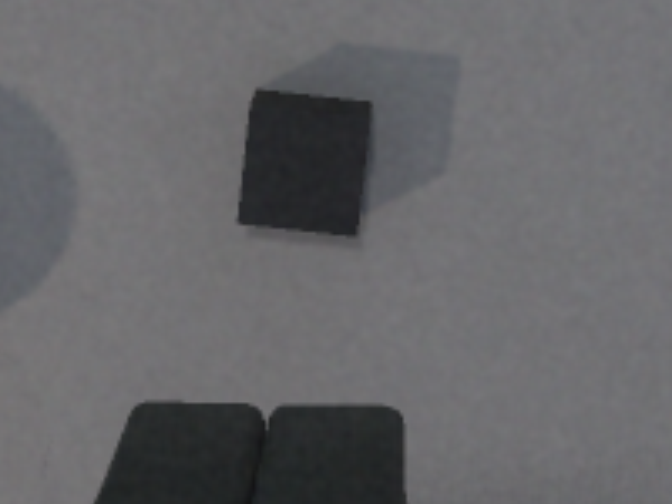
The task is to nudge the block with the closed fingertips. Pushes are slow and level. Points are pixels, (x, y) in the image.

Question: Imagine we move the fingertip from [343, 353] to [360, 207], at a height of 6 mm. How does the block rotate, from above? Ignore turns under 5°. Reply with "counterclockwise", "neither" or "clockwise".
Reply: counterclockwise
